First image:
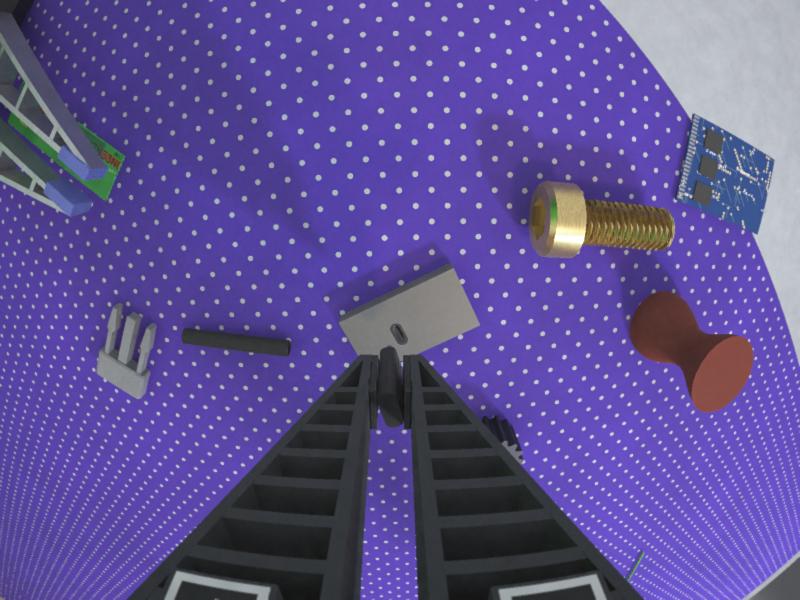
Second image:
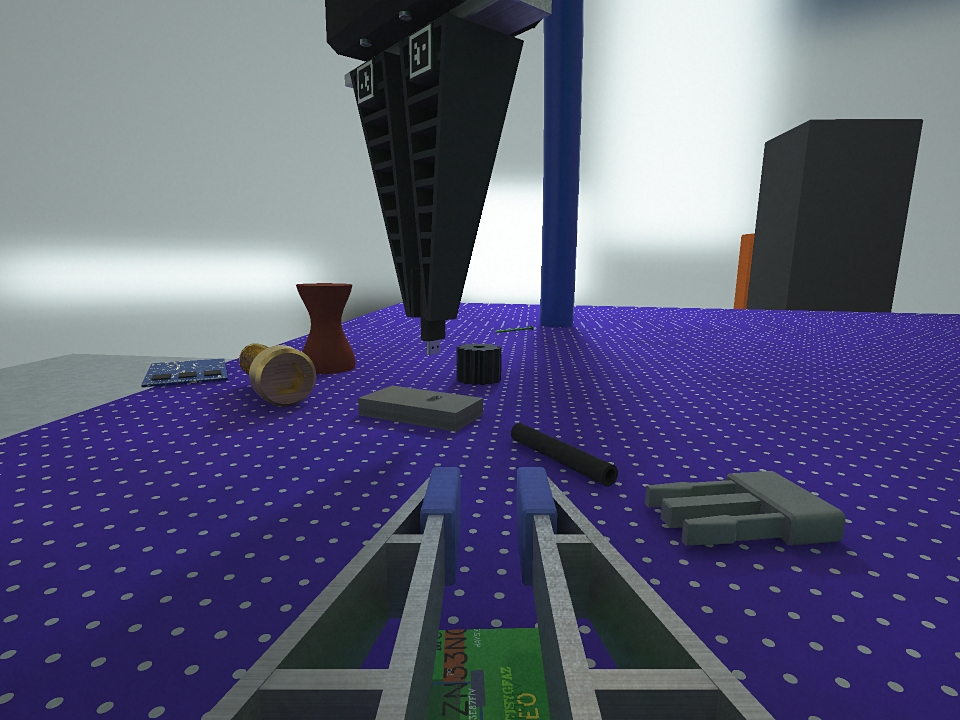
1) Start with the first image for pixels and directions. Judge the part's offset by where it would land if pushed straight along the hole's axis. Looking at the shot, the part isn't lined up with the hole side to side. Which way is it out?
Left
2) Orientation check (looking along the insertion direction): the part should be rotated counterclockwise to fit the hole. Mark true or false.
True
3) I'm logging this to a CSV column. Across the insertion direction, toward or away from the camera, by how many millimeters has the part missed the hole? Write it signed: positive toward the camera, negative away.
2
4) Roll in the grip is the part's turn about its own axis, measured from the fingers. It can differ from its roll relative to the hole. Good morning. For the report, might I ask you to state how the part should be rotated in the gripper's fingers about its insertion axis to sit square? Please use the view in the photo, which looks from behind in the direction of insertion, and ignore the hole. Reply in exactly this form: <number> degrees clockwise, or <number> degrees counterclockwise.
15.4 degrees clockwise
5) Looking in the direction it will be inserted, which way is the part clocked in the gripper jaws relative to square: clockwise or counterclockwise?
Counterclockwise
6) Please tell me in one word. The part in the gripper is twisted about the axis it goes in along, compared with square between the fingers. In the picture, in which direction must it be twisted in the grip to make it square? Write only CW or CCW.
CW
